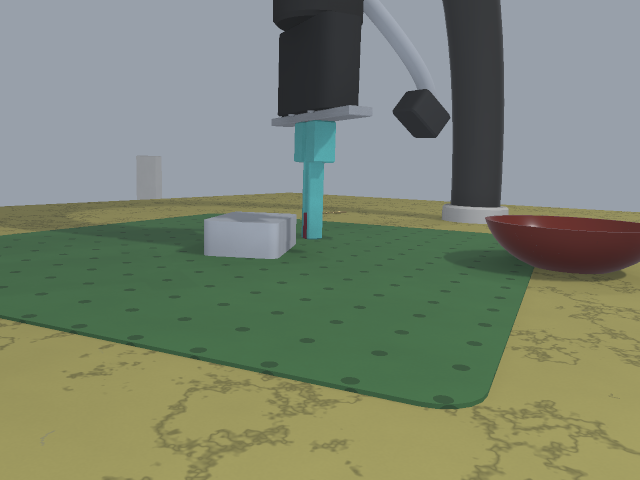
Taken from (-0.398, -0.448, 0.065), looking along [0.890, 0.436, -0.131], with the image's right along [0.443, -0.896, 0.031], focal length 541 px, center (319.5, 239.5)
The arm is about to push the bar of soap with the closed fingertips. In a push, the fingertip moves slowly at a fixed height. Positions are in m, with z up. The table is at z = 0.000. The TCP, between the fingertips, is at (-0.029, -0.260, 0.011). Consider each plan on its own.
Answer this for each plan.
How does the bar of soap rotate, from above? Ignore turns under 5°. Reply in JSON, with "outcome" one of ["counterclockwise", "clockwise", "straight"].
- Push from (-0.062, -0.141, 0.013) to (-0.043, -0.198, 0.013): {"outcome": "straight"}
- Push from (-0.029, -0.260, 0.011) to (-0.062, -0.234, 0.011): {"outcome": "clockwise"}
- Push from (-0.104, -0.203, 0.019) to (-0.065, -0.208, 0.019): {"outcome": "straight"}
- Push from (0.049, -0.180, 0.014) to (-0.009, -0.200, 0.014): {"outcome": "straight"}
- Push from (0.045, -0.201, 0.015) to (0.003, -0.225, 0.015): {"outcome": "clockwise"}
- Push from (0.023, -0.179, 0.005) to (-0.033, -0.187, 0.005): {"outcome": "counterclockwise"}
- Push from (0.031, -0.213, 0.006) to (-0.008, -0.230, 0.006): {"outcome": "clockwise"}
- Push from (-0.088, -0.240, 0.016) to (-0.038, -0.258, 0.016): {"outcome": "counterclockwise"}
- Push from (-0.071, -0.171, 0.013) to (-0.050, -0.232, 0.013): {"outcome": "counterclockwise"}
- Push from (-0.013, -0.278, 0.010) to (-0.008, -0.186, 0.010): {"outcome": "counterclockwise"}
